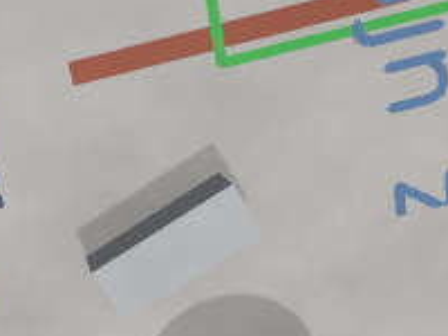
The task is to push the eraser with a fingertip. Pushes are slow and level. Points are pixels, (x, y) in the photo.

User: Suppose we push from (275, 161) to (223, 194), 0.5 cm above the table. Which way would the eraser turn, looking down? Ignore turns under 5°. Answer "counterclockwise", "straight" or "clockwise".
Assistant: straight
